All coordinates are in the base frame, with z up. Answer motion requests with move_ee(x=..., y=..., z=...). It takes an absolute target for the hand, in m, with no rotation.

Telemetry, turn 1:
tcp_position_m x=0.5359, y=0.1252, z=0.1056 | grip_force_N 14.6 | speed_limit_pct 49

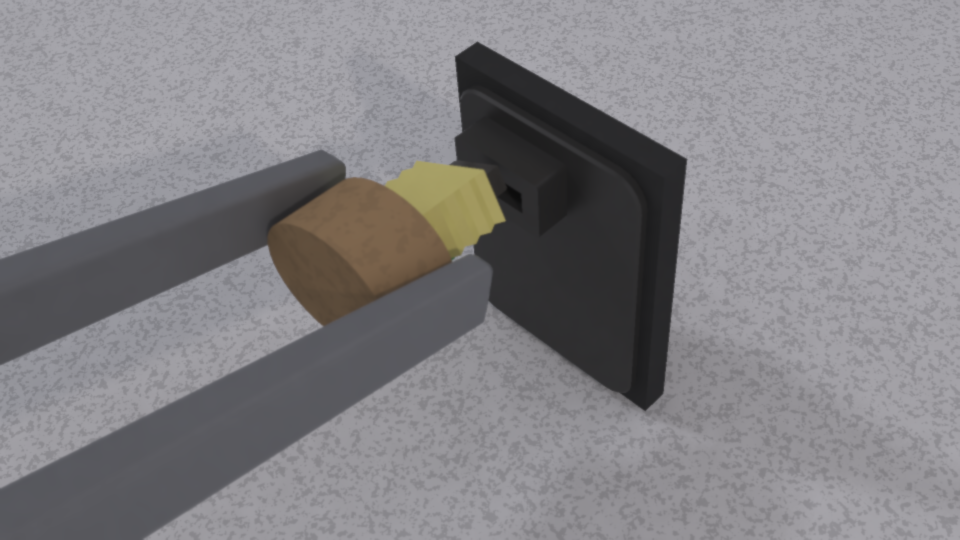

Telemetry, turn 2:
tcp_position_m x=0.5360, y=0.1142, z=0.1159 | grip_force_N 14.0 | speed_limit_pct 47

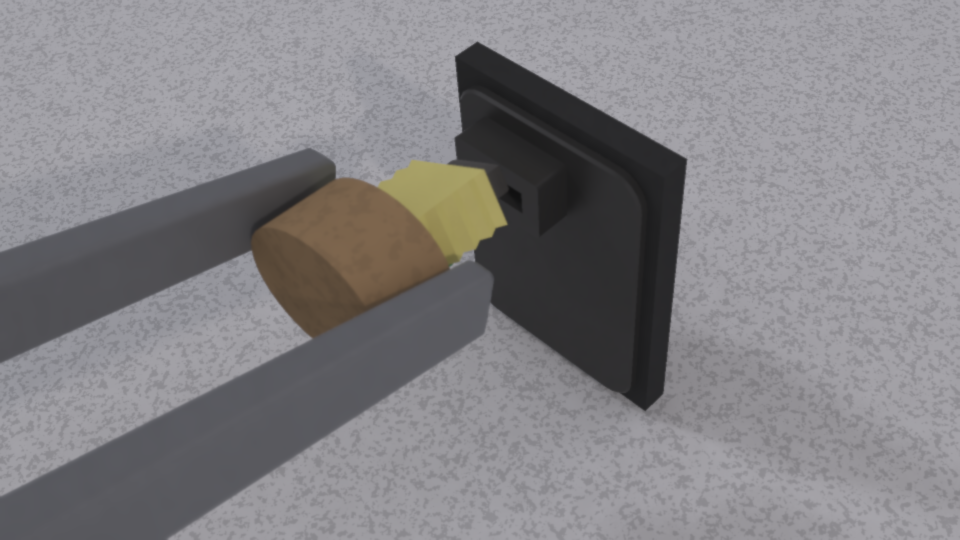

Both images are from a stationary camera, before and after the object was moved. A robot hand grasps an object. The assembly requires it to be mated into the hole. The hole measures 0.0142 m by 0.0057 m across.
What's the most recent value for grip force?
14.0 N

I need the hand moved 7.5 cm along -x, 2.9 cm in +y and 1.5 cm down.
move_ee(x=0.4610, y=0.1432, z=0.1009)

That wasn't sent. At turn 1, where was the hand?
x=0.5359, y=0.1252, z=0.1056
